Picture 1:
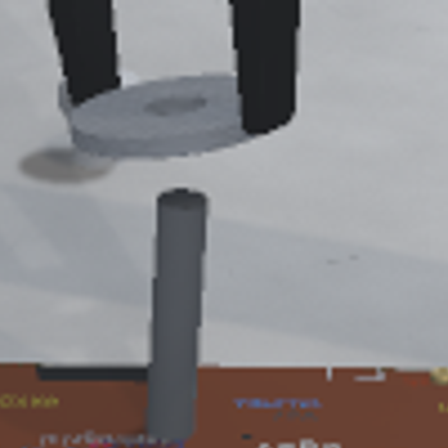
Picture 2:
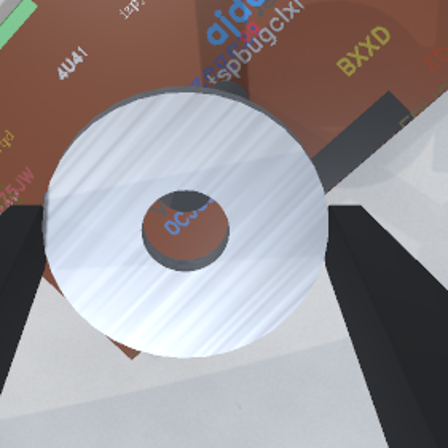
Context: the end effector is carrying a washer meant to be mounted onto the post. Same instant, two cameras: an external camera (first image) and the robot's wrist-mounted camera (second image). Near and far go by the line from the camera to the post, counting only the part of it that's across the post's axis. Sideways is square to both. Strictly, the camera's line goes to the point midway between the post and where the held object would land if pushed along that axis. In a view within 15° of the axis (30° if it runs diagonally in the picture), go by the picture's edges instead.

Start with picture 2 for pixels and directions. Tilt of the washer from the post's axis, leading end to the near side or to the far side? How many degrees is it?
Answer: 6° to the far side
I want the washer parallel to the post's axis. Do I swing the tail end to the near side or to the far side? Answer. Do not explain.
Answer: far side
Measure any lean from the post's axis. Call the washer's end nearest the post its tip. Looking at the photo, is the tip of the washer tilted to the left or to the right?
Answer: To the left.
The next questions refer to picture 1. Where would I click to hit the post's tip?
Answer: (182,199)
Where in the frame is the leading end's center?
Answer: (177,126)
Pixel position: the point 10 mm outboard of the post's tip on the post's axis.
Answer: (185,152)
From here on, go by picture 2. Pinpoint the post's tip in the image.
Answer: (183,183)
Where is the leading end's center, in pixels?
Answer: (185,220)
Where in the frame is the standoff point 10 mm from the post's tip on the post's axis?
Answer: (171,205)
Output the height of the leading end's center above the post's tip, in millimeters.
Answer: 14
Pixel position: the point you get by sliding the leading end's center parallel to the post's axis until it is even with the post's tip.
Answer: (201,188)
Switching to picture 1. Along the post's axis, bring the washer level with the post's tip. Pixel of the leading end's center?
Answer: (173,193)
